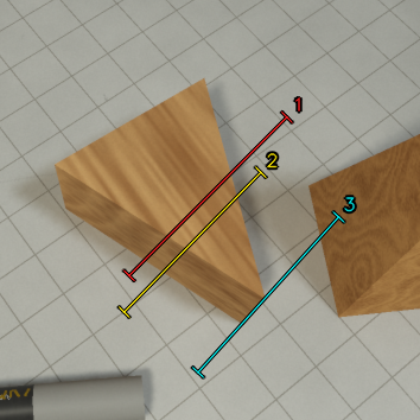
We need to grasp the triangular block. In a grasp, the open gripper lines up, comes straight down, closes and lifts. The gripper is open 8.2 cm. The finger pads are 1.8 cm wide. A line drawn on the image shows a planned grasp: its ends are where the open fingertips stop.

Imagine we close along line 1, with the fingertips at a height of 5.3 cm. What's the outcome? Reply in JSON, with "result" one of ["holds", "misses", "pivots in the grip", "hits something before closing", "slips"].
{"result": "misses"}
